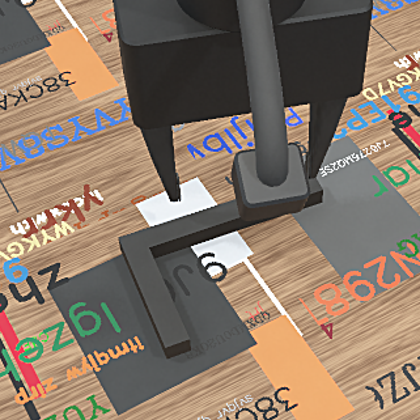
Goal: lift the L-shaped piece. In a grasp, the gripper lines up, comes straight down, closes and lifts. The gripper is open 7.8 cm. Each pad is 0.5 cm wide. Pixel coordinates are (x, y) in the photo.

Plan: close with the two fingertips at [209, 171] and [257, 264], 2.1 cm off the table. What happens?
The fingers miss it, and close on air.
